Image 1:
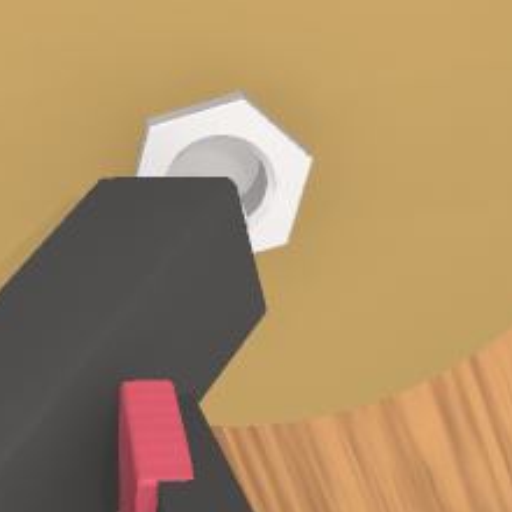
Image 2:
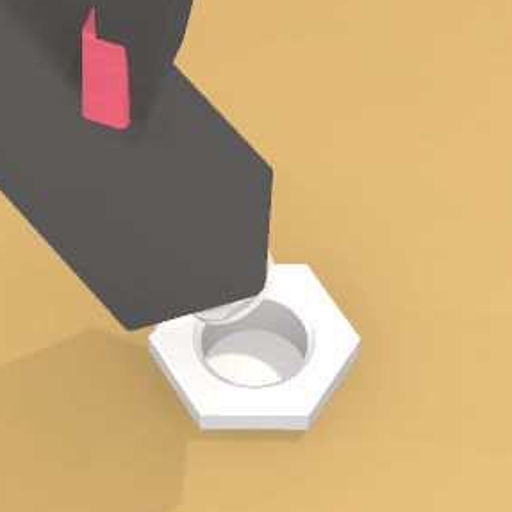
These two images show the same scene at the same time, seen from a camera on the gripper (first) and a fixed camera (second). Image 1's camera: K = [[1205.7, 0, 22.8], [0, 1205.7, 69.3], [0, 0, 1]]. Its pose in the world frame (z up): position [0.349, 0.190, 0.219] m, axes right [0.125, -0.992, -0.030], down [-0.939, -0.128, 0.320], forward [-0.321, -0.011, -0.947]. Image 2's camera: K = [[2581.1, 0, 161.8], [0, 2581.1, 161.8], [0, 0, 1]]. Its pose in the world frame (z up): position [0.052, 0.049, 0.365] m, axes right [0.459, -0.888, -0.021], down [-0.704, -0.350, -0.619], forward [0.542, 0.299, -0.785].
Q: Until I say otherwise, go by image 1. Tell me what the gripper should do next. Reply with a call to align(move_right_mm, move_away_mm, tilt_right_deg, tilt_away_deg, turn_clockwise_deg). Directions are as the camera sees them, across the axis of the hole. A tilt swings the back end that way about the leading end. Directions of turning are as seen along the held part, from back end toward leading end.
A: align(3.5, 1.4, 30, 2, 0)
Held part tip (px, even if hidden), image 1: (206, 214)
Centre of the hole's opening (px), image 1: (219, 187)
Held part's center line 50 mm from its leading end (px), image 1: (63, 389)
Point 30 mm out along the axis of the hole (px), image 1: (243, 266)
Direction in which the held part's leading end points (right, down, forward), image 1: [0.51, -0.39, 0.77]
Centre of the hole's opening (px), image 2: (254, 336)
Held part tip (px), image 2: (233, 285)
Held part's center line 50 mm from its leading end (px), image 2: (62, 99)
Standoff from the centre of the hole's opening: 12.0 mm
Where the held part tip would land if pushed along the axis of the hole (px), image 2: (233, 328)
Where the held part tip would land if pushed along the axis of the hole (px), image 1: (198, 185)
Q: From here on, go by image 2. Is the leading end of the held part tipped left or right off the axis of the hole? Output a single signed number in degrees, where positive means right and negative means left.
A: 30
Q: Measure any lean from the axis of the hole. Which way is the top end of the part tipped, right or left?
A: It's tipped left.
